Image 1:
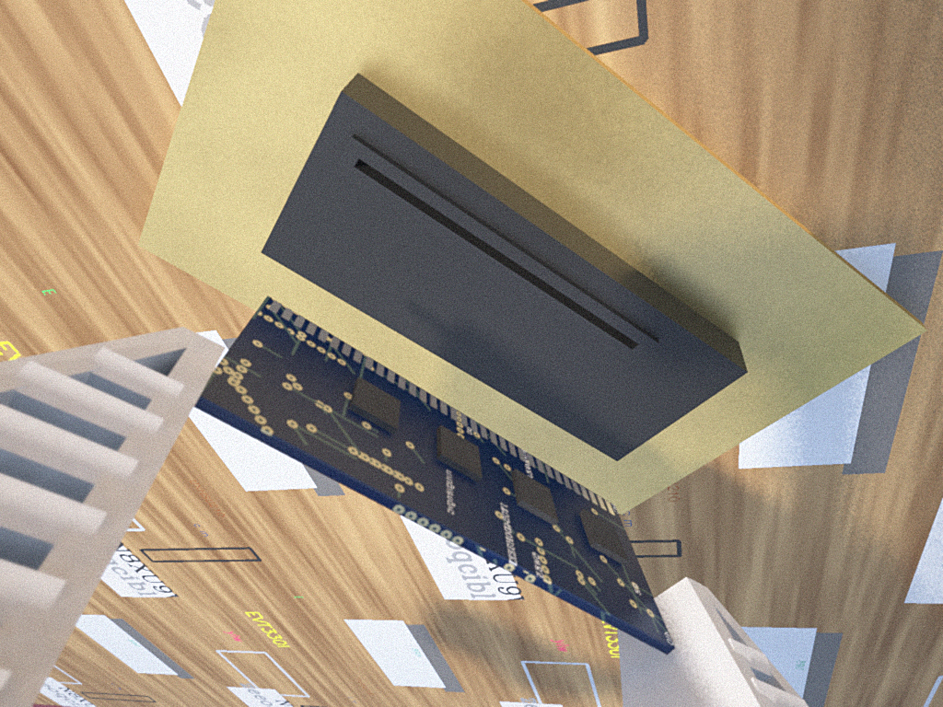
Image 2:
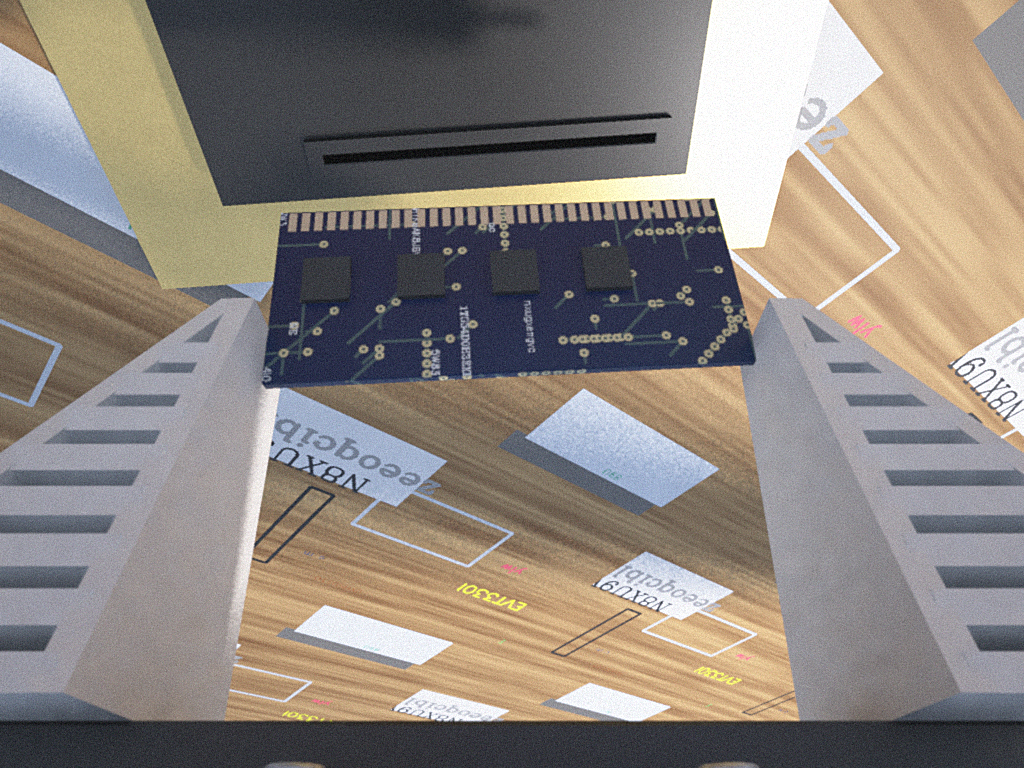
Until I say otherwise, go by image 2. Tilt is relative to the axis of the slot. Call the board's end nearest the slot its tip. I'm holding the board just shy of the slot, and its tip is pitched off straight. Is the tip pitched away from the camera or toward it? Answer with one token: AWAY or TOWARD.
TOWARD

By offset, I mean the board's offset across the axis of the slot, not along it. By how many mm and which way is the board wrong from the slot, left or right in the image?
1 mm right

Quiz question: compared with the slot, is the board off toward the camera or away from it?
Toward it

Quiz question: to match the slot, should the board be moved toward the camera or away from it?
Away from it

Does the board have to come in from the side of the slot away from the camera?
No

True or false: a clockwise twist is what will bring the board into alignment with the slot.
False

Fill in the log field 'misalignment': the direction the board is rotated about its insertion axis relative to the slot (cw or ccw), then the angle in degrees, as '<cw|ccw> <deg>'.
cw 2.2

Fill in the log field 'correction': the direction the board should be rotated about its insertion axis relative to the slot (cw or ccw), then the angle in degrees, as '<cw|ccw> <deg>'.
ccw 2.2
